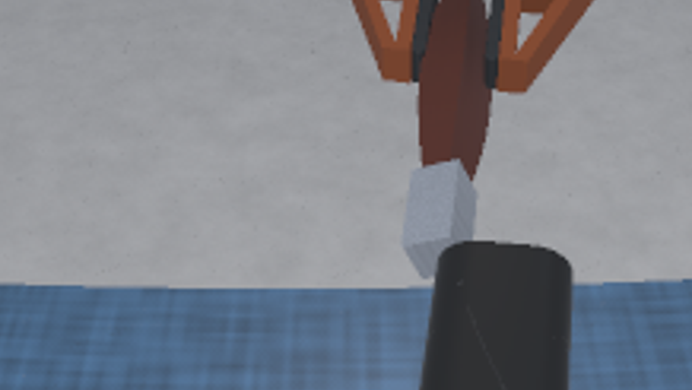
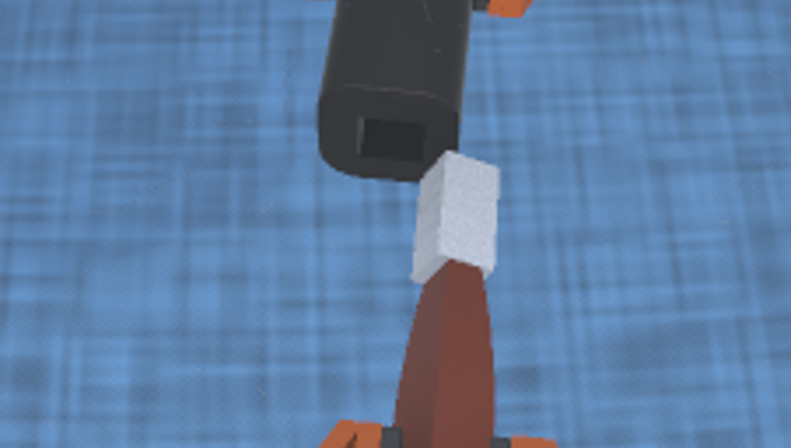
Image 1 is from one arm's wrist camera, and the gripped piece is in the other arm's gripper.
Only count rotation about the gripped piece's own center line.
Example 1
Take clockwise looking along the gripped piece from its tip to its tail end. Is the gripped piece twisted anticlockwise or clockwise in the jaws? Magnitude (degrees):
Anticlockwise, 24°
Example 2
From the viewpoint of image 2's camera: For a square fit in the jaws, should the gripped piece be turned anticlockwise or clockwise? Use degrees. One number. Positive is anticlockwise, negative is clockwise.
24
